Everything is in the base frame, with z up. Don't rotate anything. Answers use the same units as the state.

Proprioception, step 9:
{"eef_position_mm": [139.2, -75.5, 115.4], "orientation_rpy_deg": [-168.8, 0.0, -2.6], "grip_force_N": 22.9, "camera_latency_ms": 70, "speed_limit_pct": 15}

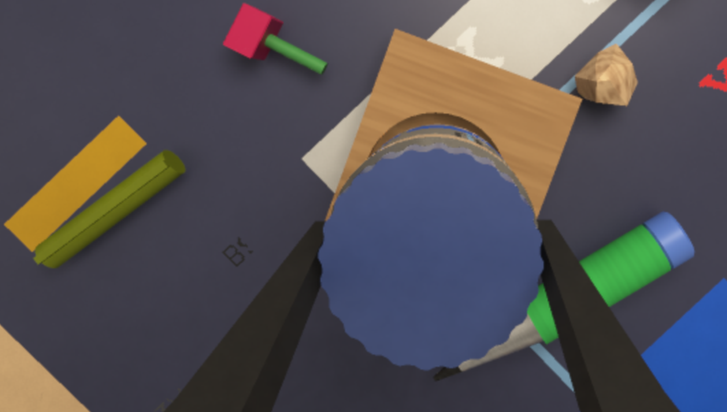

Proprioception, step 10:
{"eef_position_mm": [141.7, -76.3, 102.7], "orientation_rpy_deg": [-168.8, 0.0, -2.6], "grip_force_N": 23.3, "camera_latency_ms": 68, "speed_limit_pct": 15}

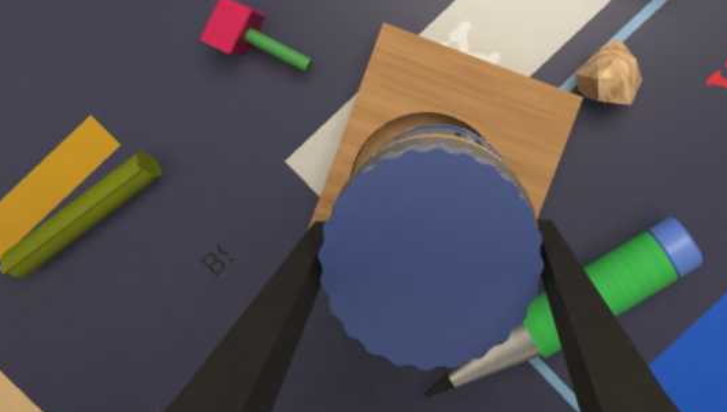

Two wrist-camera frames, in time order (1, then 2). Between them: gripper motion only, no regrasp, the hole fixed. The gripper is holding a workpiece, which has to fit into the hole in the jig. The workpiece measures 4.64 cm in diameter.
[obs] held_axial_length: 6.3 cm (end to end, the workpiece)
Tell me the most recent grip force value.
23.3 N
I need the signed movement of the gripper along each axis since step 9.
[2.5, -0.8, -12.7]
